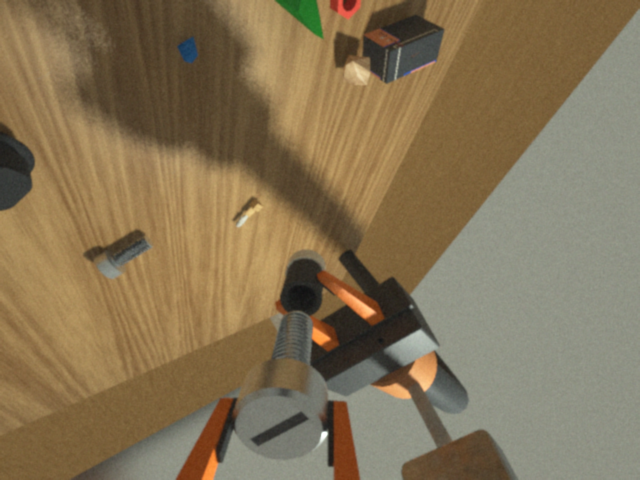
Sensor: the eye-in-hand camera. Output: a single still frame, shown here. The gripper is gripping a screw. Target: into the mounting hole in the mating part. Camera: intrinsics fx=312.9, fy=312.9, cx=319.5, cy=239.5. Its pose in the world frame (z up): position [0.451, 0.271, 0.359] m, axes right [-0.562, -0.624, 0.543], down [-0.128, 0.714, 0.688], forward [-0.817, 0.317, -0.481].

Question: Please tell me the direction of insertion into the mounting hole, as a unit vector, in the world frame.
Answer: [-0.74, 0.03, -0.67]
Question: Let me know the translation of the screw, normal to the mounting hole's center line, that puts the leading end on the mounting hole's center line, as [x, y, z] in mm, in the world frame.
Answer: [0.0, 0.0, 0.0]
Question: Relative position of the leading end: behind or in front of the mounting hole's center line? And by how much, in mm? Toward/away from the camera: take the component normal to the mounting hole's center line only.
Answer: 0.0 mm
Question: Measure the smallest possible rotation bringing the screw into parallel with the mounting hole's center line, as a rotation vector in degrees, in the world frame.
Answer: [0, 0, 0]
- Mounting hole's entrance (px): (301, 299)
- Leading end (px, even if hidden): (296, 324)
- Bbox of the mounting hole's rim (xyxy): [285, 286, 316, 312]
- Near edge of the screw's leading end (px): (299, 311)
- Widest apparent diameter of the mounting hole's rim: 31 px
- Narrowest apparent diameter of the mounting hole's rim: 26 px
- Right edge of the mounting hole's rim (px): (316, 302)
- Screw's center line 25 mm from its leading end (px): (291, 353)
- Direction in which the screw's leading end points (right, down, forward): [0.03, -0.35, 0.94]
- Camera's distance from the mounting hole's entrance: 21.5 cm
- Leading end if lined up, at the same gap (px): (296, 324)
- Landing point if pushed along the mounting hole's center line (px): (301, 299)
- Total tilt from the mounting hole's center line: 0°
